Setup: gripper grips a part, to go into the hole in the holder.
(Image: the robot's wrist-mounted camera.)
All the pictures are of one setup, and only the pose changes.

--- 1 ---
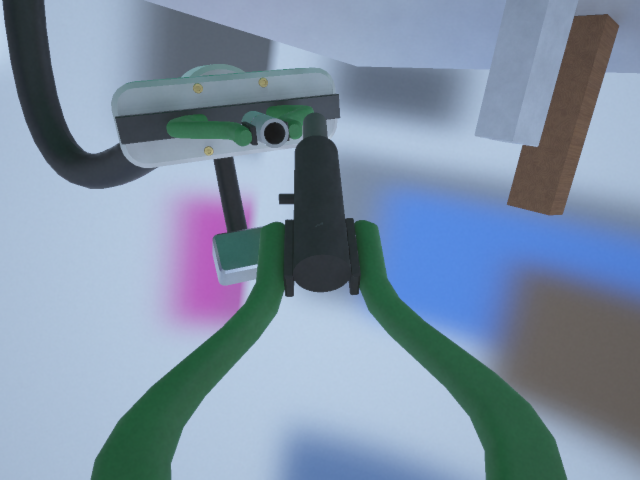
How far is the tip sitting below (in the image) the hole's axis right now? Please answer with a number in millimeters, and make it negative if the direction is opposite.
-8.1

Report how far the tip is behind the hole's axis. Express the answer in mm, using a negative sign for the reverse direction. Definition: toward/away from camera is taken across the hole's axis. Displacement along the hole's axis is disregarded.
3.4

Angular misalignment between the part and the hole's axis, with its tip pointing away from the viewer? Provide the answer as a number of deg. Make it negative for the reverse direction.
7

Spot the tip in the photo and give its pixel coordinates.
[314, 122]

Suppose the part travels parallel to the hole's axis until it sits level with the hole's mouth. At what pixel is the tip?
[290, 115]

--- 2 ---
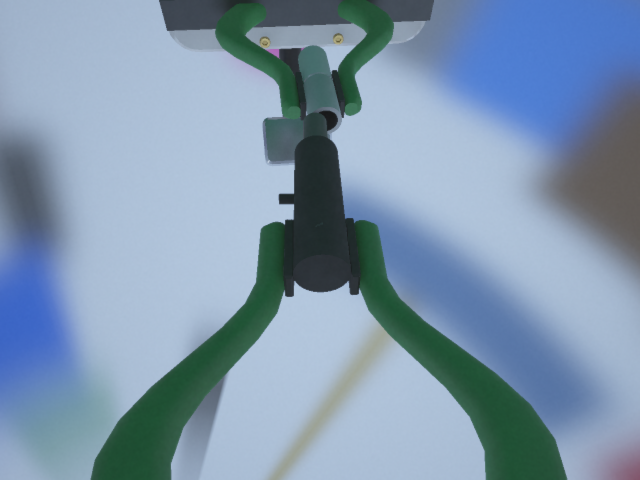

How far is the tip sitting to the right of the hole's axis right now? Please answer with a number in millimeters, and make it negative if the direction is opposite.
-3.4

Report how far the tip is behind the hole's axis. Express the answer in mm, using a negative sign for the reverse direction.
-1.6

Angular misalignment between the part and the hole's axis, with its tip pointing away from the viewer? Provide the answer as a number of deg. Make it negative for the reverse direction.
8

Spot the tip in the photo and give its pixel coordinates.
[314, 122]

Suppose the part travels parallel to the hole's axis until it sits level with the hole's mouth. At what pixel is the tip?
[314, 119]

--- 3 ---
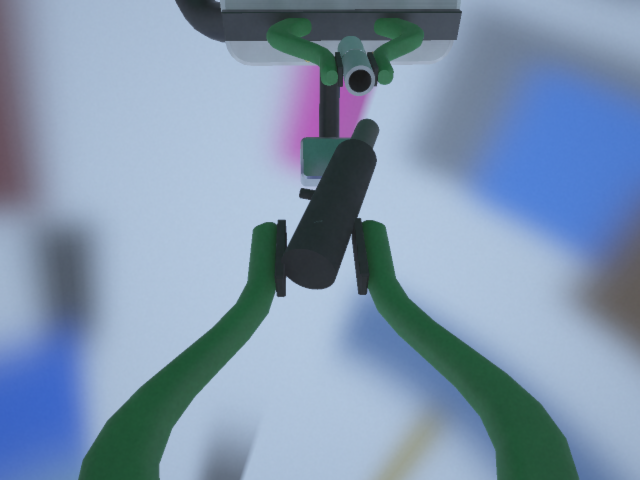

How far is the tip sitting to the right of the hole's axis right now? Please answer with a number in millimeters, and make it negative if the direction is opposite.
-1.9

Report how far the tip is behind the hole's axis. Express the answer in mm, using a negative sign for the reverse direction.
5.4

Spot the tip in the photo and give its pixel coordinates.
[367, 128]

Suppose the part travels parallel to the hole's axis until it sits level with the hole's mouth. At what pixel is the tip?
[359, 96]

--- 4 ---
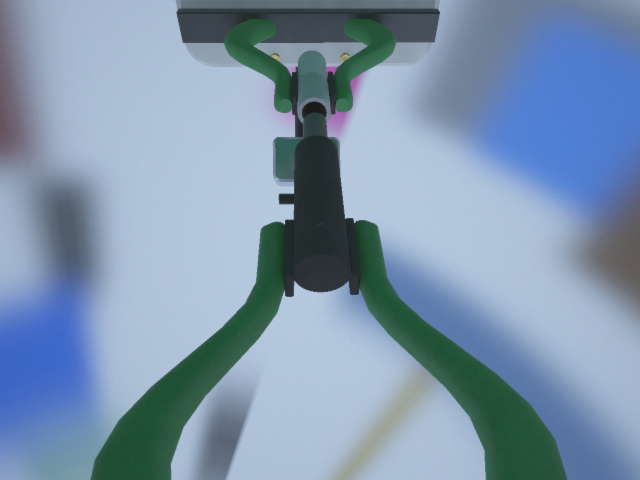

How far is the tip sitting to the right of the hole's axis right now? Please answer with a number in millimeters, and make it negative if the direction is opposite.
0.0

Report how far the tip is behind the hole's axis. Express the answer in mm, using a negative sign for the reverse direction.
0.0

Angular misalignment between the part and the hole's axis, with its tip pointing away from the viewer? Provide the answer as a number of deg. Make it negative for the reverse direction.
0

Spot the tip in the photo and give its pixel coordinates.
[314, 122]

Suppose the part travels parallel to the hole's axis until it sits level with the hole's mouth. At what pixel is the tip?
[314, 113]

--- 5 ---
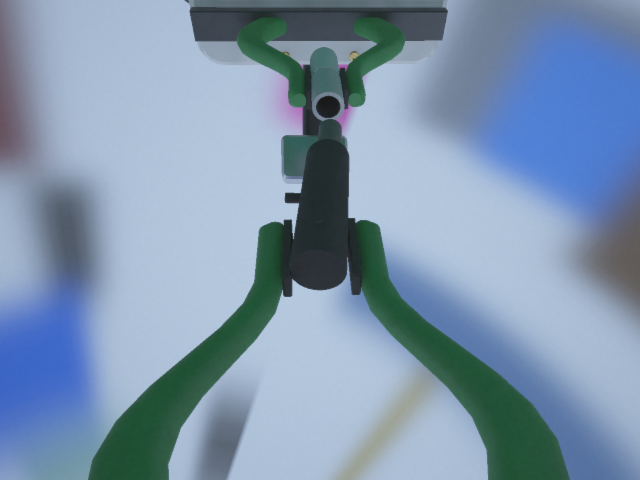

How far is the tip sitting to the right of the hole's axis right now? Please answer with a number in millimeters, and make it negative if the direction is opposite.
0.0

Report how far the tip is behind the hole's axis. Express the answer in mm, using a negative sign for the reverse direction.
2.2

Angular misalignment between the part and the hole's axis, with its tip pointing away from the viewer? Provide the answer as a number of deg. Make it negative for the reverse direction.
3

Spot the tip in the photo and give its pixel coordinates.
[330, 129]

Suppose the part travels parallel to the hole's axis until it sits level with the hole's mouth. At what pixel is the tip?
[328, 113]

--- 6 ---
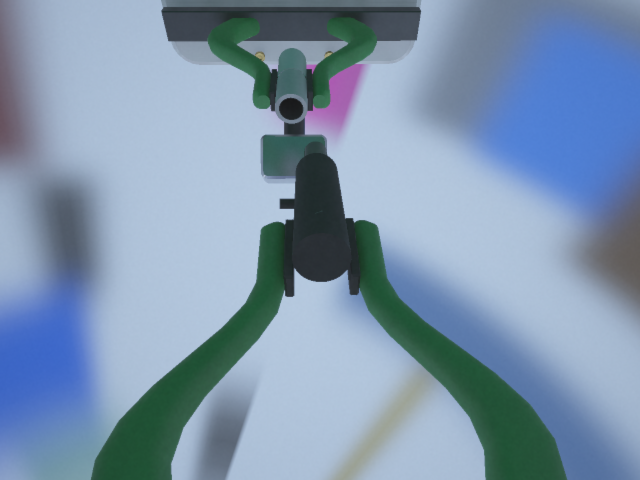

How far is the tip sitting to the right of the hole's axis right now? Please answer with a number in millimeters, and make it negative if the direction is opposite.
7.8

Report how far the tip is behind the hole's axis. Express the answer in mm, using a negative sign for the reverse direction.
9.6

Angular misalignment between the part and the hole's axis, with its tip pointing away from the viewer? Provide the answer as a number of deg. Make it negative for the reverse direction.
13

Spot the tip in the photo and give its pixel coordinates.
[315, 151]

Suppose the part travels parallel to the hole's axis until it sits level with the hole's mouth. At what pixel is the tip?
[314, 134]

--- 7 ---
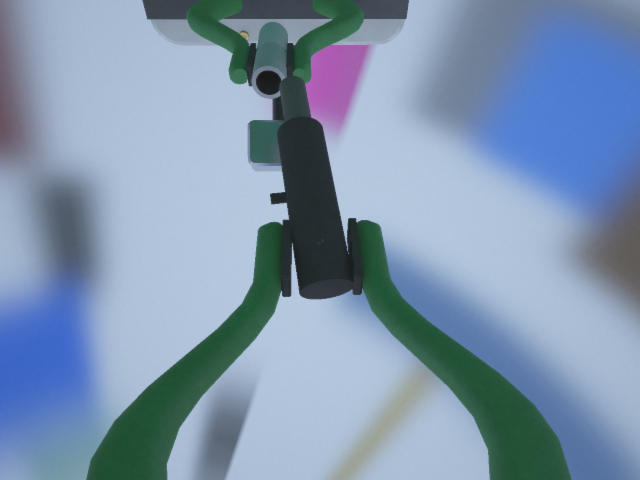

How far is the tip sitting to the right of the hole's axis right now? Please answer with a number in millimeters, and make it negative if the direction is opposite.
6.9

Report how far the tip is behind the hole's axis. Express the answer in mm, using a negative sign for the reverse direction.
-6.0

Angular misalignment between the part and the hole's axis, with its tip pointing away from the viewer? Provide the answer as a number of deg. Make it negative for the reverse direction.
-17

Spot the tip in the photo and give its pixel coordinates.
[292, 85]

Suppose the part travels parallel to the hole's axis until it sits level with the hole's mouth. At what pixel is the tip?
[292, 66]

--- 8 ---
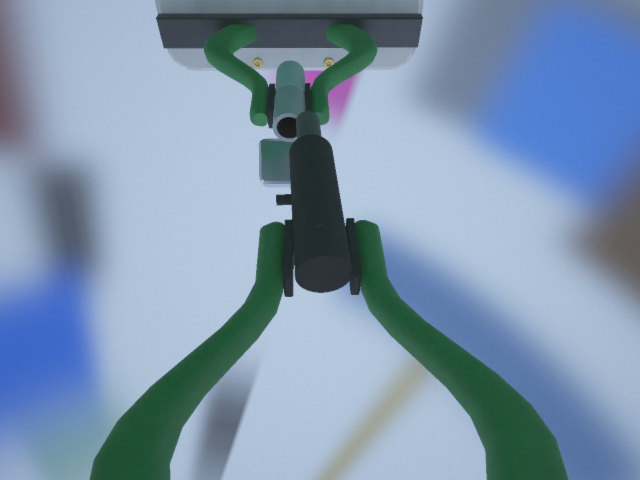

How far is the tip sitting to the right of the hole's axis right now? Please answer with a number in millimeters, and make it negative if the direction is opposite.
5.8

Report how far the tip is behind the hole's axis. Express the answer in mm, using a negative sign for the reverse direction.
-4.4

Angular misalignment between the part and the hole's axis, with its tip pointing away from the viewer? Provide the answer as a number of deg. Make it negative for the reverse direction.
1

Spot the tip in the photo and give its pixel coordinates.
[307, 120]

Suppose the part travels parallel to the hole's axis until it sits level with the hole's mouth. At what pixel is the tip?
[307, 116]
